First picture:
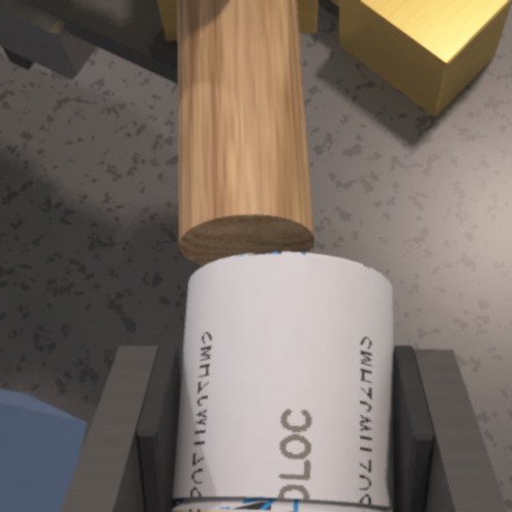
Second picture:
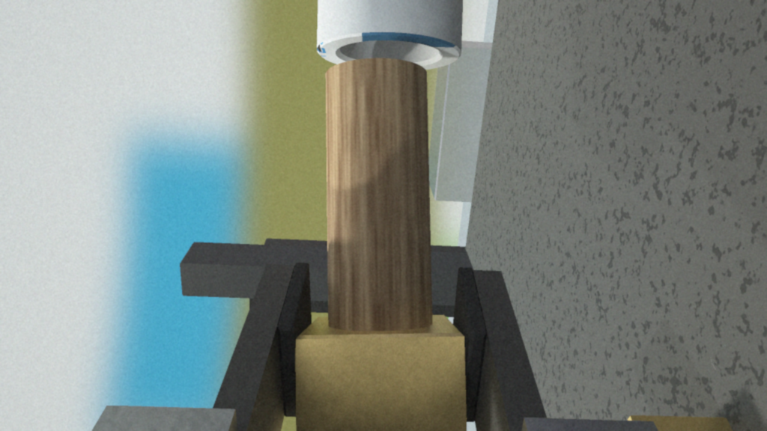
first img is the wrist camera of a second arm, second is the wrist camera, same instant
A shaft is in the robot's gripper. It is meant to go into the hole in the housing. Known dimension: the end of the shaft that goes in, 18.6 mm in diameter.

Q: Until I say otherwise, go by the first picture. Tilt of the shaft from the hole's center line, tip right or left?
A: Right
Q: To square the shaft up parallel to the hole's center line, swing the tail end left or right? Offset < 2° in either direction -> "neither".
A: Right
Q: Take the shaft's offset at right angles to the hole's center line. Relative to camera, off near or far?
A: Near
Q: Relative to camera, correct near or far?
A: Far
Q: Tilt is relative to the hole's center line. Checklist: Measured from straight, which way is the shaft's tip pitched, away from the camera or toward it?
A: The tip is pitched 3° toward the camera.
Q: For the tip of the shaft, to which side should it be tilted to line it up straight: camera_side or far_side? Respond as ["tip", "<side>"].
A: ["tip", "far_side"]
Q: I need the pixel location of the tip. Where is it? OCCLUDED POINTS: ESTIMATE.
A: (247, 245)
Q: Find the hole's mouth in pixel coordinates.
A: (290, 287)
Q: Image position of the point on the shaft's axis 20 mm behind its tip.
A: (242, 120)
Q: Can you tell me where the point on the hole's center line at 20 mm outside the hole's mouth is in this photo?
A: (295, 157)
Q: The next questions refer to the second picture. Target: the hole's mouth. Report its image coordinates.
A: (388, 55)
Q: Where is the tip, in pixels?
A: (376, 75)
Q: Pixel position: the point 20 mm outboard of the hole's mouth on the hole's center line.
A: (386, 158)
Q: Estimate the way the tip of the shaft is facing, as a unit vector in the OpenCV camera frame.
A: [-0.02, -1.00, 0.06]
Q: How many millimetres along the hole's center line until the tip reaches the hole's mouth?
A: 5.2 mm
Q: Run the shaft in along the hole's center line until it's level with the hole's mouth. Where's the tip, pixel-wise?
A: (377, 46)
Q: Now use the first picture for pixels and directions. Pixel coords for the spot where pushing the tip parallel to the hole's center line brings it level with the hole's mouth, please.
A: (245, 281)
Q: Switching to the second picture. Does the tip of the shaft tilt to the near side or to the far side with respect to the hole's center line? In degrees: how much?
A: Far side, 5°
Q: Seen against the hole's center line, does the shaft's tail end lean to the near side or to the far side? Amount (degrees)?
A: Near side, 5°
